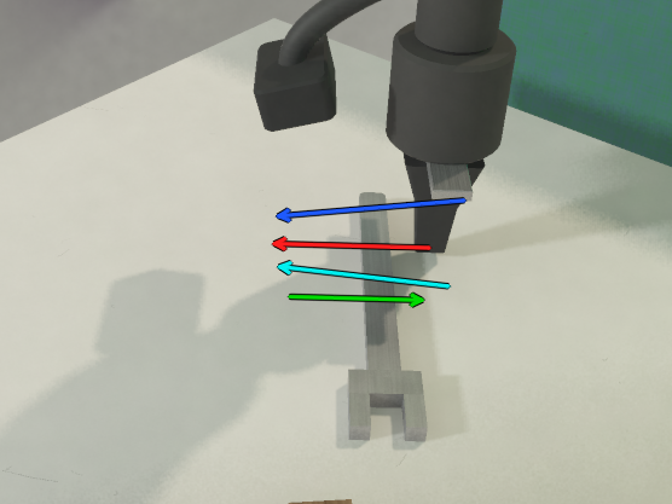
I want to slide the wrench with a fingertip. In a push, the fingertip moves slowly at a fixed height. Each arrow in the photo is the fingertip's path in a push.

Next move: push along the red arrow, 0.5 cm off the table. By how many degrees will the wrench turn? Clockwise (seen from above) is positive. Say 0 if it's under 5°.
-37
